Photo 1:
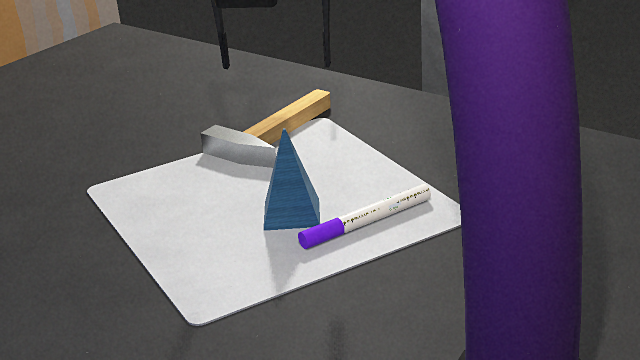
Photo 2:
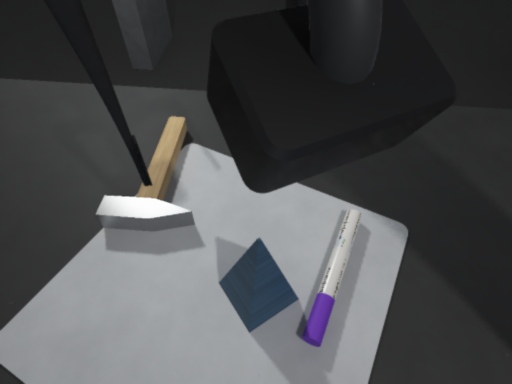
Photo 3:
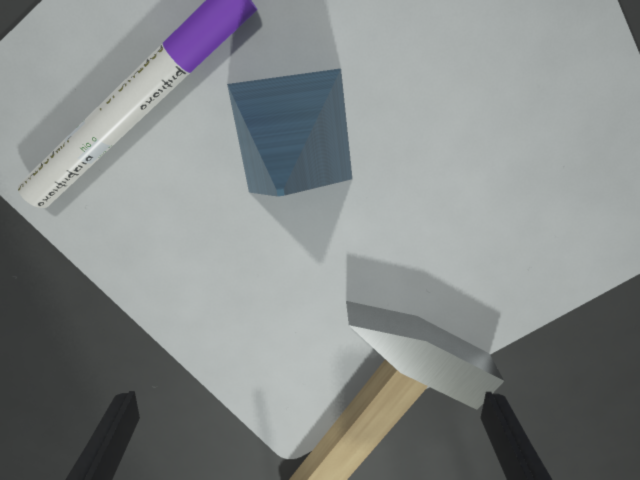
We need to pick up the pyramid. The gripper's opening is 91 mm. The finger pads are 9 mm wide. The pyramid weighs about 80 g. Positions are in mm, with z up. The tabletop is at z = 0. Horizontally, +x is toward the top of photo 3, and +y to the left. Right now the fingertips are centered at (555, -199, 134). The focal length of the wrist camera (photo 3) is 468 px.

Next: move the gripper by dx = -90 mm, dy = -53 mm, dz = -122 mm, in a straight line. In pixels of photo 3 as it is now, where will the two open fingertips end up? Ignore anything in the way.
(326, 368) and (481, 369)

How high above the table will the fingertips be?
12 mm

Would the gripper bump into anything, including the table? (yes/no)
yes

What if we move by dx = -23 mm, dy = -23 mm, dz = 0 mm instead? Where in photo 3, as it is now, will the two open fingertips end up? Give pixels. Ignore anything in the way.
(232, 465) and (551, 465)

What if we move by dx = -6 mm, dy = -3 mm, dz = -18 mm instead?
(171, 374) and (469, 375)
